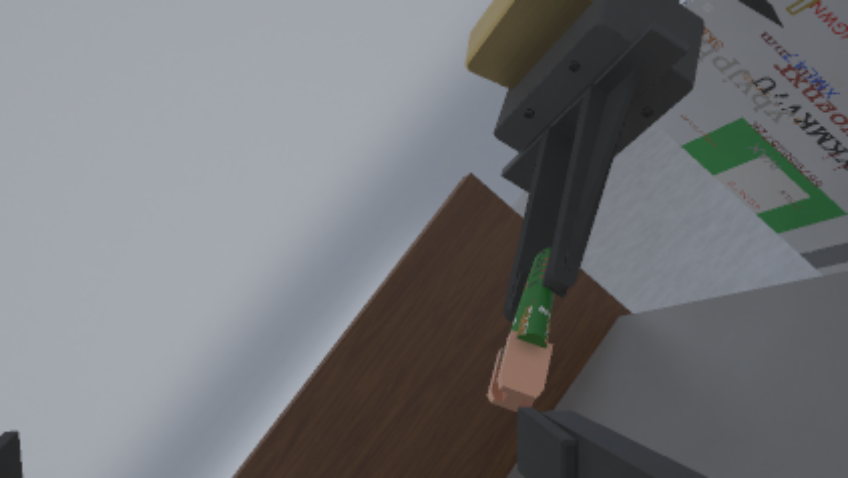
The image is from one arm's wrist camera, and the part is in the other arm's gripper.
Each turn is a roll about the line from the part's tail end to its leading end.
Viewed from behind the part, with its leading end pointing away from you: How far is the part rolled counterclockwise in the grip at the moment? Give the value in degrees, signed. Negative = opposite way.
-16
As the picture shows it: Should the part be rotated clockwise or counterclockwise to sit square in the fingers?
Clockwise
